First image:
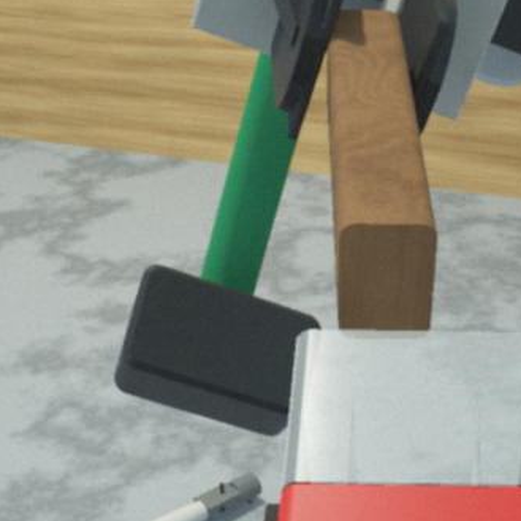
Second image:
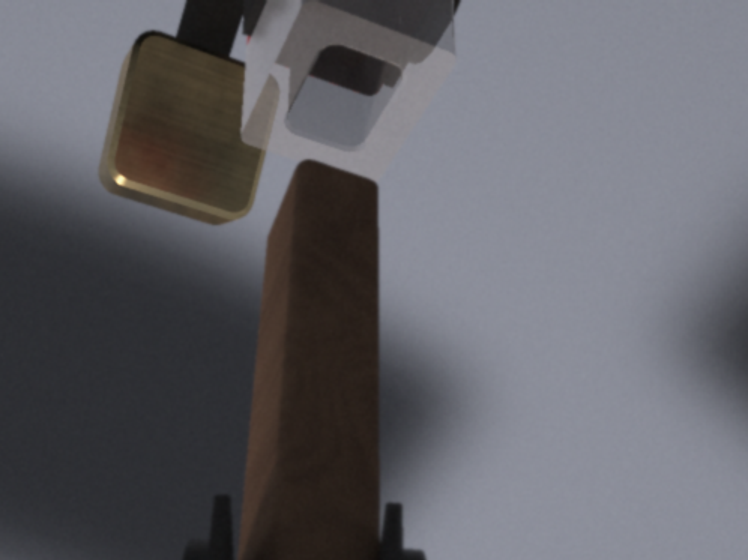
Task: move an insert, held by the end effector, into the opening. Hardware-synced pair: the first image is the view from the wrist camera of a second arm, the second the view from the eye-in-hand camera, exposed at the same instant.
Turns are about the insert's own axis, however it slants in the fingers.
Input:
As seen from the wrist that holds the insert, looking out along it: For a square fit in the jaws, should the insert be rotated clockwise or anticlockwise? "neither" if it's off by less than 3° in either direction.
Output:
Anticlockwise

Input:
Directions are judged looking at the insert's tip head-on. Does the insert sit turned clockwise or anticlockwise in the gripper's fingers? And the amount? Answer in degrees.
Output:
18.2° anticlockwise

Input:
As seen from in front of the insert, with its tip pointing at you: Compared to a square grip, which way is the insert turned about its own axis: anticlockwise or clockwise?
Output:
Anticlockwise
